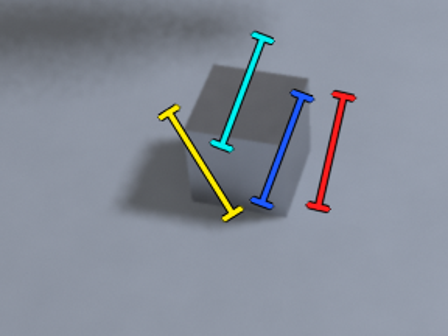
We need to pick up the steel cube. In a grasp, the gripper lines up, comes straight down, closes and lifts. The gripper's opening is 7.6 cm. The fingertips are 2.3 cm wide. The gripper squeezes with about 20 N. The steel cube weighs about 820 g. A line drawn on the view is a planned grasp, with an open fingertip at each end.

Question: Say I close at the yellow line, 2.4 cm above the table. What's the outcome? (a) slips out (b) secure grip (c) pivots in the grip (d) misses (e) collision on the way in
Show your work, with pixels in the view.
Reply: Open fingertips: (168, 112) and (232, 213)
Way in: clear.
The fingers overlap it by 2.3 cm from their tips.
They meet a corner or a slope.
That's too steep for friction to hold.
Answer: a
